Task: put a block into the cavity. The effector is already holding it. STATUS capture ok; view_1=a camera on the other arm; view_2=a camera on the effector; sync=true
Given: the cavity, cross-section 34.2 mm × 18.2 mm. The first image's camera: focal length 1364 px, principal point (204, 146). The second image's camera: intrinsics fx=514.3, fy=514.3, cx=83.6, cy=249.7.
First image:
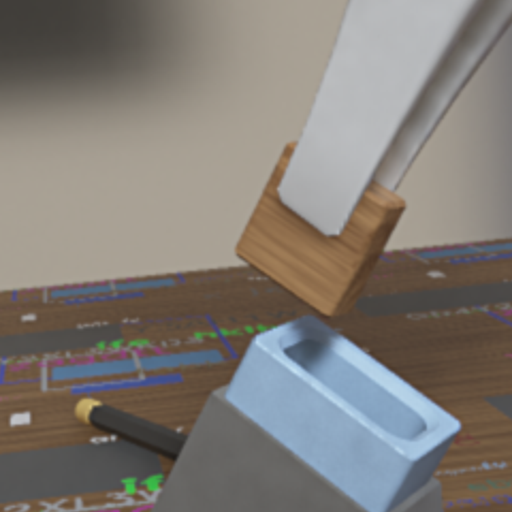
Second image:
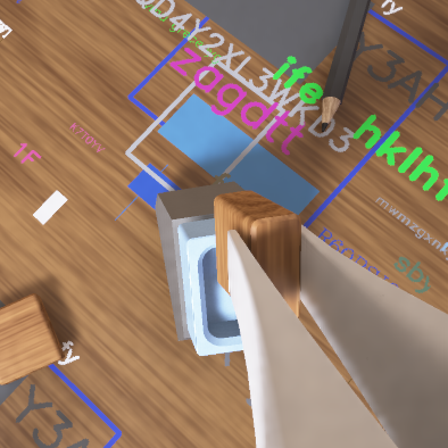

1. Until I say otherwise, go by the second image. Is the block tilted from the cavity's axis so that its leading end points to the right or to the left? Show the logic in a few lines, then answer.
Leading end at (234, 238)
20 mm back along its center line: (262, 260)
If it were straight, that would be at (256, 264)
The difference has a component of 5.8 px to the right
At about 3.86 px/mm, that's 5.8 / 3.86 = 1.5 mm
Its back end leans asin(1.5 / 20) = 4° that way, so its leading end points to the left
So: left

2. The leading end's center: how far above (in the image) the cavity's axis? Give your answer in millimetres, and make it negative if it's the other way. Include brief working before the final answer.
Leading end at (234, 238), cavity at (234, 295)
Gap along the axis ≈ 10.1 mm
Pushed straight in, it lands at (225, 227)
Its miss has a component of 68.2 px toward the top of the picture
Scale that way ≈ 2.89 px/mm
Offset = 68.2 / 2.89 = 23.6 mm
So: 23.6

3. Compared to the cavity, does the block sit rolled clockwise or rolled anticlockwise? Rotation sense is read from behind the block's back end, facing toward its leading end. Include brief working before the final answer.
Across its leading end, its midline runs from (217, 240) to (252, 235)
Matched to the cavity, that would run from (217, 241) to (252, 235)
So it's rolled about 2° clockwise
So: clockwise

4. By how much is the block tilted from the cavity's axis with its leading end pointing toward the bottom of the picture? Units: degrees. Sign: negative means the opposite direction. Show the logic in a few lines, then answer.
Leading end at (234, 238)
20 mm back along its center line: (262, 260)
If it were straight, that would be at (256, 264)
The difference has a component of 3.4 px toward the top of the picture
At about 3.61 px/mm, that's 3.4 / 3.61 = 0.9 mm
Its back end leans asin(0.9 / 20) = 3° that way, so its leading end points toward the bottom of the picture
So: 3
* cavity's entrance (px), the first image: (358, 381)
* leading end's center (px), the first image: (290, 283)
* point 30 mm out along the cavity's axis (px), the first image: (420, 270)
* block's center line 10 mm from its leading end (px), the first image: (309, 245)
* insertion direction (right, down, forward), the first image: [-0.40, 0.85, 0.34]
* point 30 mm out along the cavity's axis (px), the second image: (264, 343)
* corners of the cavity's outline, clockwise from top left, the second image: (202, 251), (259, 242), (263, 335), (210, 343)
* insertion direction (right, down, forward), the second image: [-0.01, -0.36, 0.93]
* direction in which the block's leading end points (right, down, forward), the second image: [-0.08, -0.31, 0.95]
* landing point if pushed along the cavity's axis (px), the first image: (271, 320)
